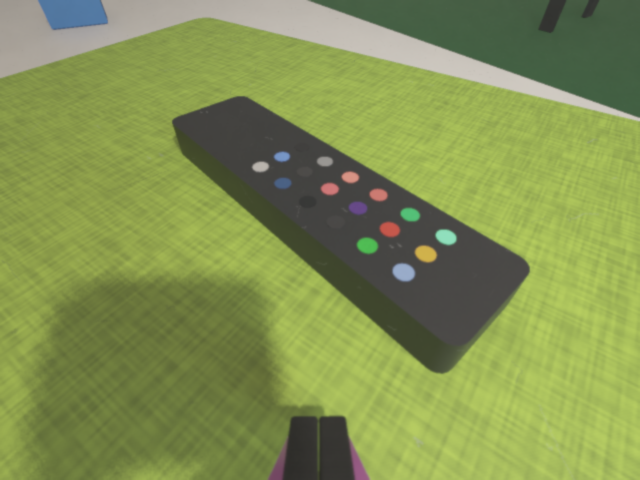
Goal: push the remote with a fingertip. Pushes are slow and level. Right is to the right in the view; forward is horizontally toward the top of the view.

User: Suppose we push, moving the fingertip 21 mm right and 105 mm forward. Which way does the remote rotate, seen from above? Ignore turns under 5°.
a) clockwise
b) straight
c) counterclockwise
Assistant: c

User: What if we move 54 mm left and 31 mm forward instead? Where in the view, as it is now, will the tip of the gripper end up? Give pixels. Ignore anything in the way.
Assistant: [141, 325]

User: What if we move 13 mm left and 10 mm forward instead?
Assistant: [271, 394]

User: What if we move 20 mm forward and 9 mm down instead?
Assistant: [318, 374]

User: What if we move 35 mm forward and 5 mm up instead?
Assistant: [318, 306]

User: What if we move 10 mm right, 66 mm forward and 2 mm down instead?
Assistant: [344, 246]
